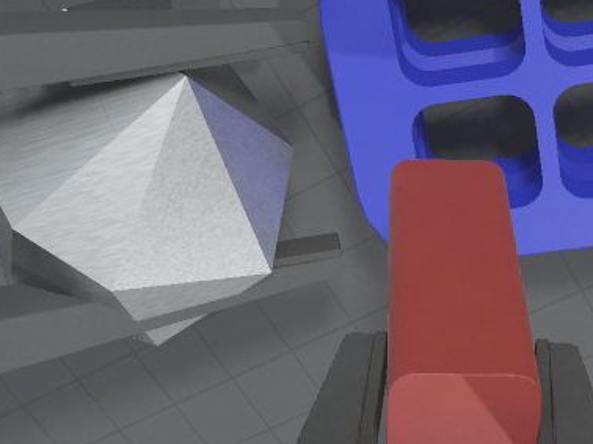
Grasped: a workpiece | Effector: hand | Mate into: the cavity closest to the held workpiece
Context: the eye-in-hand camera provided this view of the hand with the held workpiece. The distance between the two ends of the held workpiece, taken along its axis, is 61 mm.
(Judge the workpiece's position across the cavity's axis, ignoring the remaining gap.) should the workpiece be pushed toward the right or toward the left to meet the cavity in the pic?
toward the right
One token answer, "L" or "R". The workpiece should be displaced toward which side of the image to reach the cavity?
R
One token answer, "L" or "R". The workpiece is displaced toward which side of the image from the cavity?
L
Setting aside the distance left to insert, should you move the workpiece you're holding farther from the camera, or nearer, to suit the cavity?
Farther
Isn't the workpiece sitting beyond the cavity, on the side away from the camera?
No
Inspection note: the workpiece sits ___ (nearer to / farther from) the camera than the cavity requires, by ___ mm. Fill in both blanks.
Nearer to, 2.3 mm
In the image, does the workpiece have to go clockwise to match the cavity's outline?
No.
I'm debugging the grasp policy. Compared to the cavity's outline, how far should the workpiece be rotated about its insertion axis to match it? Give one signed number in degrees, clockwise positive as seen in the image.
-11.0°
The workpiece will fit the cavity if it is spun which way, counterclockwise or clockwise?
counterclockwise
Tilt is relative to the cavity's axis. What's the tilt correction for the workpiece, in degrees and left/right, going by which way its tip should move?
3.8° right
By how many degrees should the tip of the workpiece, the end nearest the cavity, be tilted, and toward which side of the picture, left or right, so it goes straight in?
3.8° to the right
